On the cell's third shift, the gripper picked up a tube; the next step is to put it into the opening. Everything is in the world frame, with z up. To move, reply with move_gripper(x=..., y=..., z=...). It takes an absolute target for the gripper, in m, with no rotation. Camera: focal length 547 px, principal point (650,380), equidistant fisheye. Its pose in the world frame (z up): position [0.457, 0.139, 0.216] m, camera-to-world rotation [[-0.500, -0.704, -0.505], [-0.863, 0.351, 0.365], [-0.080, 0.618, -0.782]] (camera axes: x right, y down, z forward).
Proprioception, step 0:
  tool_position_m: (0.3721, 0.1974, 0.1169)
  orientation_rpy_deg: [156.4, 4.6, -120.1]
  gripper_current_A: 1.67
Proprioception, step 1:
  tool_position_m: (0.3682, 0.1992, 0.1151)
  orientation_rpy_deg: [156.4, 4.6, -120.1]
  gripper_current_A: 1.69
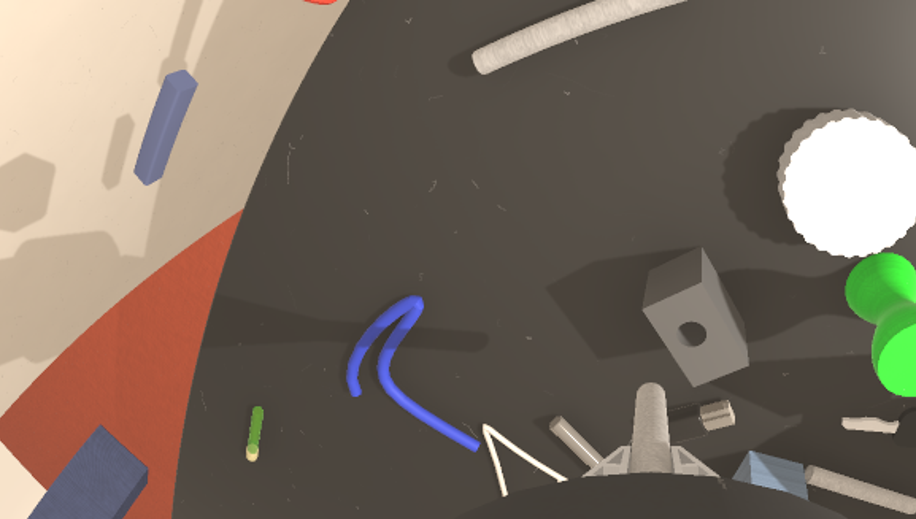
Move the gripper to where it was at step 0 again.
move_gripper(x=0.3721, y=0.1974, z=0.1169)
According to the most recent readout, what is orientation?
[156.4, 4.6, -120.1]
